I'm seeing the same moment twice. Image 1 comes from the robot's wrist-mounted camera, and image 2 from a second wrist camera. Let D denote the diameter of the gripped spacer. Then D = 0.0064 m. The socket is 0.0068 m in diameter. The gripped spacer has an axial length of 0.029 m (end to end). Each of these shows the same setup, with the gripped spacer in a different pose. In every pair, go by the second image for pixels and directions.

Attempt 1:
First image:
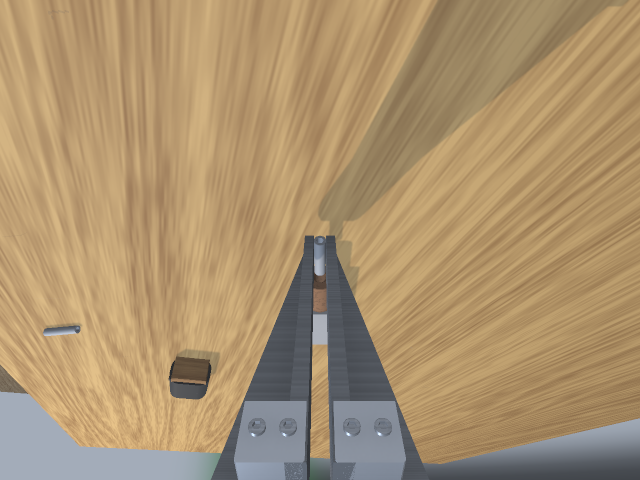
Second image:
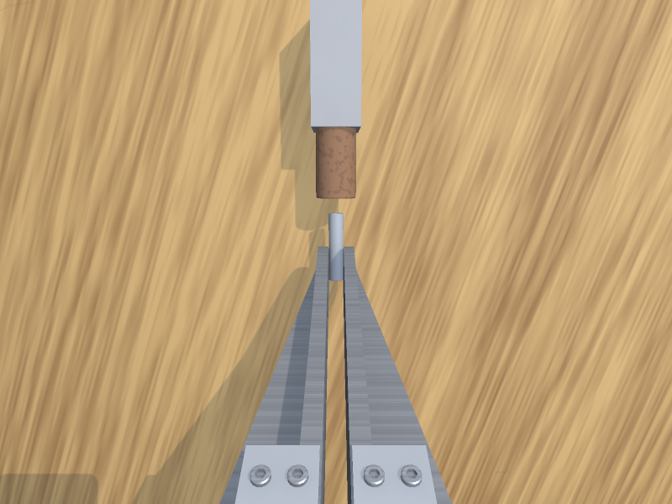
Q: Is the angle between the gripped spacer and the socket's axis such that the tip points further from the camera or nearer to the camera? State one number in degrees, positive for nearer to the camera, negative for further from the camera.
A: 0.0
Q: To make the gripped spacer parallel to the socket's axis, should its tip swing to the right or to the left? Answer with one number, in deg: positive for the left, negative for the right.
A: 0.0
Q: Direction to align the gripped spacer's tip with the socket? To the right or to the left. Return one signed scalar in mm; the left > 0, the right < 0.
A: 0.0
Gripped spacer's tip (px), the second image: (335, 213)
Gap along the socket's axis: 6.6 mm

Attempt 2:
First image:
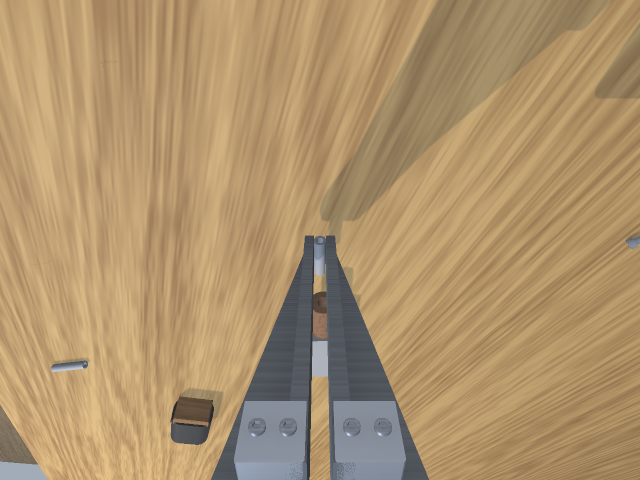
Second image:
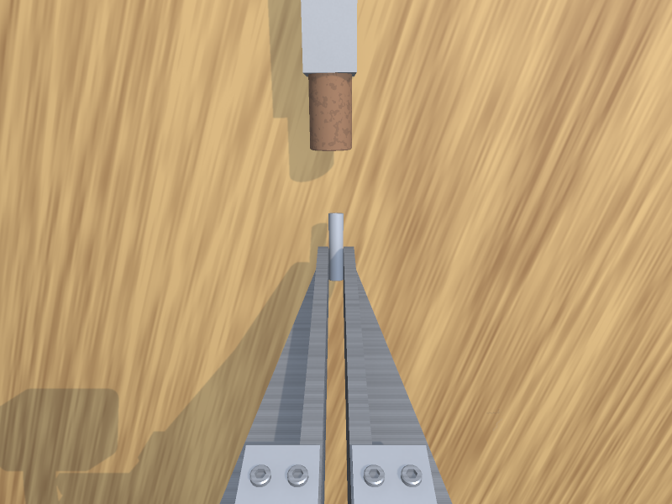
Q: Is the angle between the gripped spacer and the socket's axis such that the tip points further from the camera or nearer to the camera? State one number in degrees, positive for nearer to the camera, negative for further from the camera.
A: -8.5
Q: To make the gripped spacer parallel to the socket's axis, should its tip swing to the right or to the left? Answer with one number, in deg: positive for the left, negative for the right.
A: 0.5
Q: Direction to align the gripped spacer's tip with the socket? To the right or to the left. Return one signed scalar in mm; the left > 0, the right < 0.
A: 1.8
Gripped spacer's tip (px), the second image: (336, 213)
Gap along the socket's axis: 27.4 mm

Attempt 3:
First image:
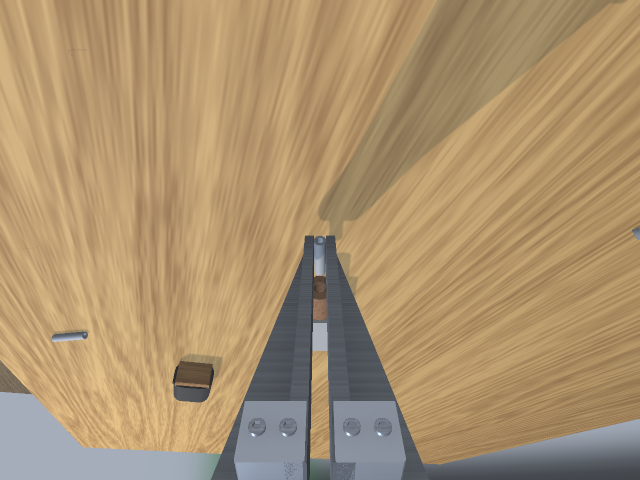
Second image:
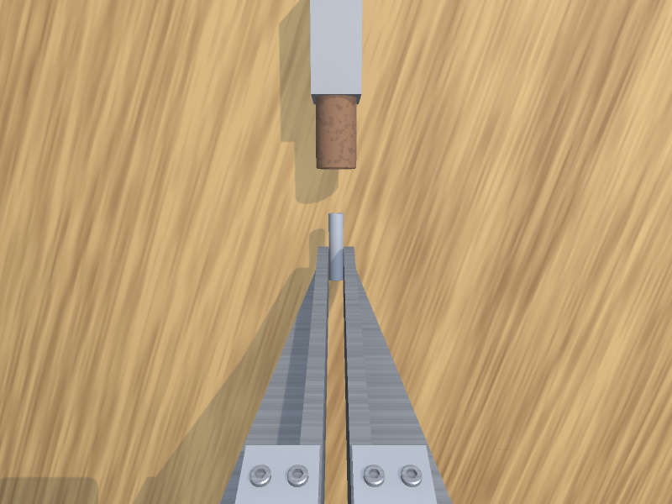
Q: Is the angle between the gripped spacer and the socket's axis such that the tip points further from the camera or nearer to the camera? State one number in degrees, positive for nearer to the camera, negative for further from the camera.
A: 0.0
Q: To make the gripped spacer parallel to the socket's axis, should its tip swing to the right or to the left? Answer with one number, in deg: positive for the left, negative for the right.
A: 0.0
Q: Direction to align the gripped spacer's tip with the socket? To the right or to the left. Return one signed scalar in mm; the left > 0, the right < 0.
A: -0.1
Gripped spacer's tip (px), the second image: (335, 213)
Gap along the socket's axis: 19.1 mm

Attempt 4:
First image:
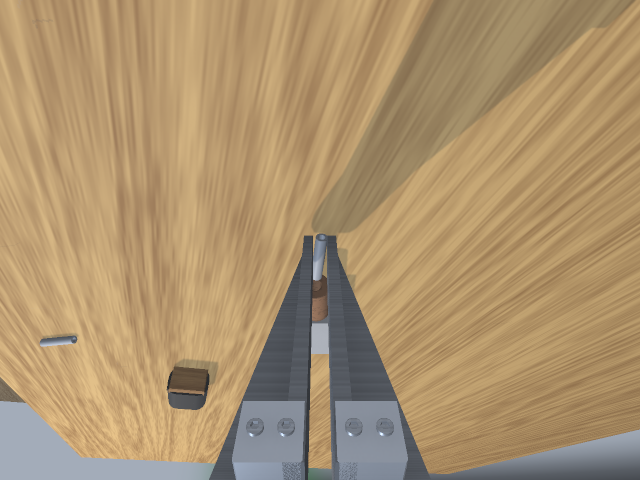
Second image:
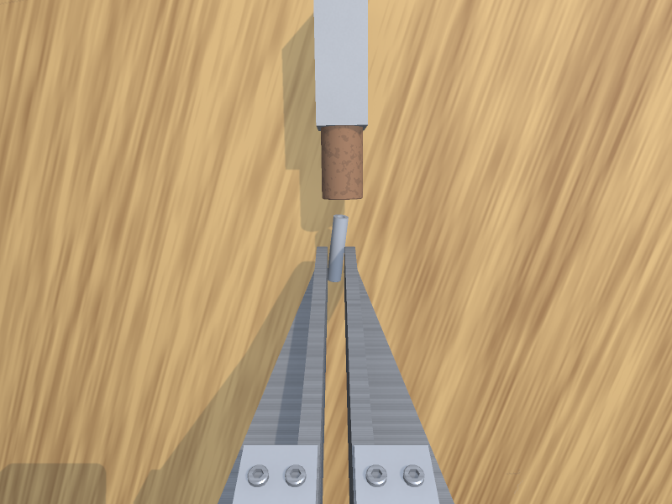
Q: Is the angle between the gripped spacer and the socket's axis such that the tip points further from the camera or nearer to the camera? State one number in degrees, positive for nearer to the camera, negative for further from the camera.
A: 10.8
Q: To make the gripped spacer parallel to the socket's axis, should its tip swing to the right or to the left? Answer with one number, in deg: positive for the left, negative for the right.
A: 7.0
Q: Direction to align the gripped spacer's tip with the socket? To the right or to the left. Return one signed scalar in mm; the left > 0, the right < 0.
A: -0.7
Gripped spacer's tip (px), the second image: (341, 216)
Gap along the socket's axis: 7.7 mm

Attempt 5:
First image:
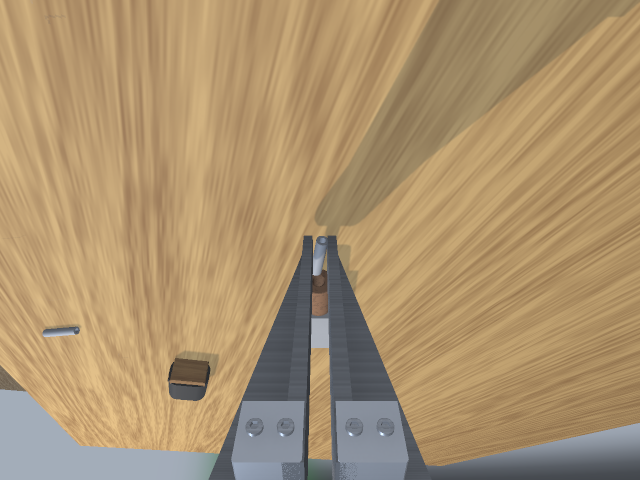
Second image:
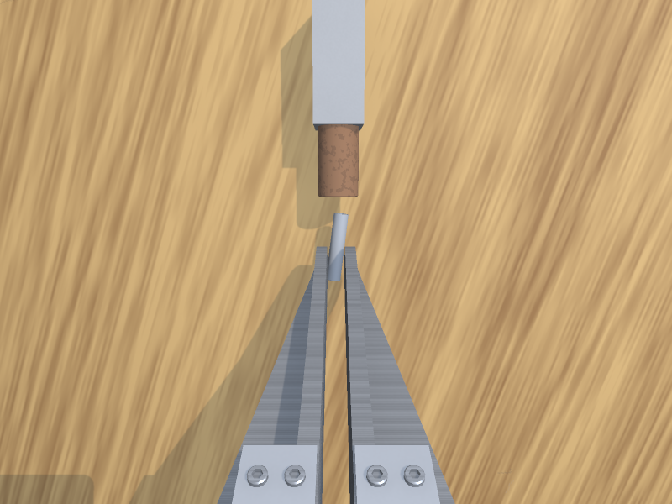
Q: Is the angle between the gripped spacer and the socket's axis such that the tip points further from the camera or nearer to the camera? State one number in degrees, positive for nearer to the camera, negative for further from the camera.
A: 0.1
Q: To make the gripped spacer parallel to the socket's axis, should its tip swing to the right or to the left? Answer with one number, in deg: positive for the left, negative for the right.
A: 6.9
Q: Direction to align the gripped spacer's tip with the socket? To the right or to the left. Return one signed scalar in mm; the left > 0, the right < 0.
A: 1.3
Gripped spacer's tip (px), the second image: (341, 213)
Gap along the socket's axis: 7.5 mm

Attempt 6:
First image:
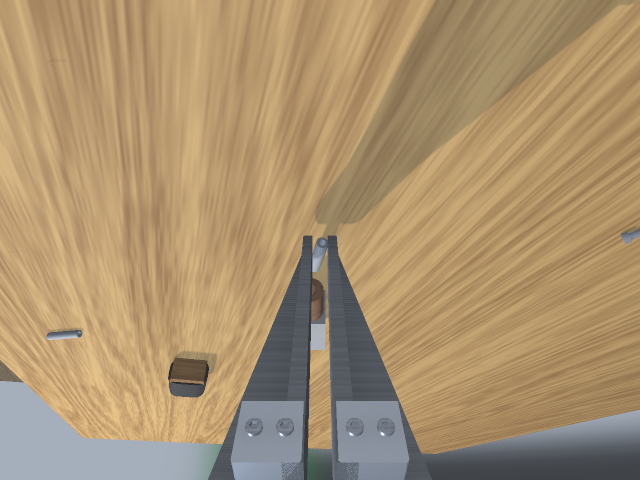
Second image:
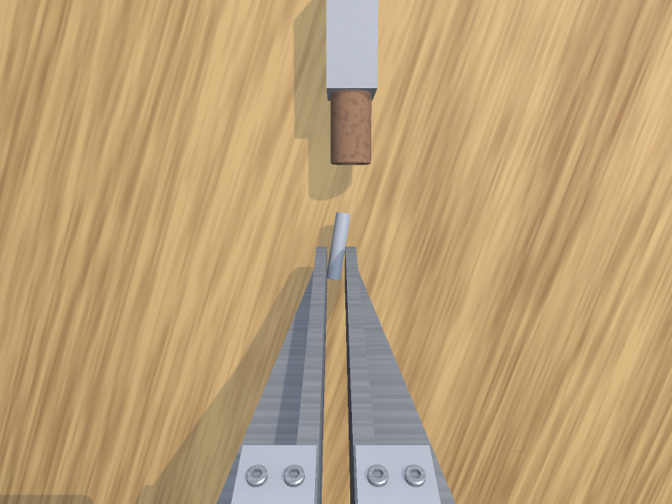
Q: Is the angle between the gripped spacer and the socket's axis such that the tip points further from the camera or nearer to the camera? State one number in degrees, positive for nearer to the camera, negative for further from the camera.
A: -5.7
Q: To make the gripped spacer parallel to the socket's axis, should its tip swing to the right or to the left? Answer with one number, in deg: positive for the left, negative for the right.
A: 8.9
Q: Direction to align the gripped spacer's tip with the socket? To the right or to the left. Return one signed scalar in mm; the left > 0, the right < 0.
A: -3.1
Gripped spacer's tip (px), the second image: (343, 213)
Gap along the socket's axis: 21.0 mm
